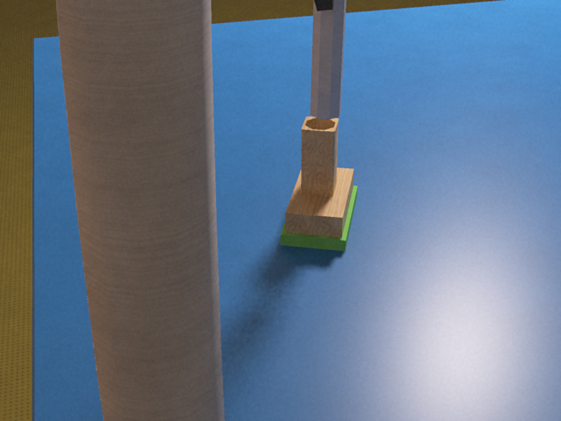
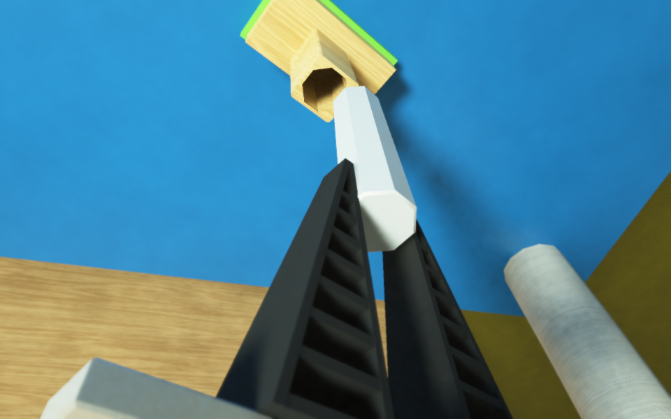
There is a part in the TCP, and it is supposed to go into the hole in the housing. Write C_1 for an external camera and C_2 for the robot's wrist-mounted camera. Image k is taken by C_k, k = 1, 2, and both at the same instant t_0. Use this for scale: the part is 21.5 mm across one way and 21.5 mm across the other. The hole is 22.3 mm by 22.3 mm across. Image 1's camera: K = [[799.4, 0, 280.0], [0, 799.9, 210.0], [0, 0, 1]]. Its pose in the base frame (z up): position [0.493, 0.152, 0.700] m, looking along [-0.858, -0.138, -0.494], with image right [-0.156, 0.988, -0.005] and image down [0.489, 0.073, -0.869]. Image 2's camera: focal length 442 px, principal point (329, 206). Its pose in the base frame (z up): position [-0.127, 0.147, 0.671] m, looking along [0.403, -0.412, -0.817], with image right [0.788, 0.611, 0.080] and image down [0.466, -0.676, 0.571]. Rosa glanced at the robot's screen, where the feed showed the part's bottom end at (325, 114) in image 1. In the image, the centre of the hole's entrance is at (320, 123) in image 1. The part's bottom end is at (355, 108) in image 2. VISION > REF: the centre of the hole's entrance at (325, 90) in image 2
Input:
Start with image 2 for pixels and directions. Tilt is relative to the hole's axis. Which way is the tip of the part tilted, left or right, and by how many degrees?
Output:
Right, 3 degrees
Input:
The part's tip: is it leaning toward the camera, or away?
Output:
away
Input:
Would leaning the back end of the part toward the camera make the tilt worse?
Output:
Yes
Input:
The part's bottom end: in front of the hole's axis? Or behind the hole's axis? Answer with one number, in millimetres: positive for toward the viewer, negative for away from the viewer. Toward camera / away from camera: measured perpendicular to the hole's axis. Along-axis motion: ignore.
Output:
-7.8
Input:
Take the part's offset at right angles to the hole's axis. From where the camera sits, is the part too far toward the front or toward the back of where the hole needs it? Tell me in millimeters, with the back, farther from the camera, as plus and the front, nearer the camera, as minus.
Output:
+7.8 mm
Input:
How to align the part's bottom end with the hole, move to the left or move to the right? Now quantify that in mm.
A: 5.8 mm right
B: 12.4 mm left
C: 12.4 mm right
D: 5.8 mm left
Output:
B
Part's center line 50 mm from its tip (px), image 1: (328, 47)
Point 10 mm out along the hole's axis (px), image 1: (320, 111)
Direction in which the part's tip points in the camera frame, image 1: [-0.01, 0.91, 0.42]
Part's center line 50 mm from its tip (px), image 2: (364, 151)
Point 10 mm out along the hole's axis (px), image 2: (326, 97)
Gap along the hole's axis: 13.4 mm
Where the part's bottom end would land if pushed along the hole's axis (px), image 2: (352, 97)
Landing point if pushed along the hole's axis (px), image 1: (325, 131)
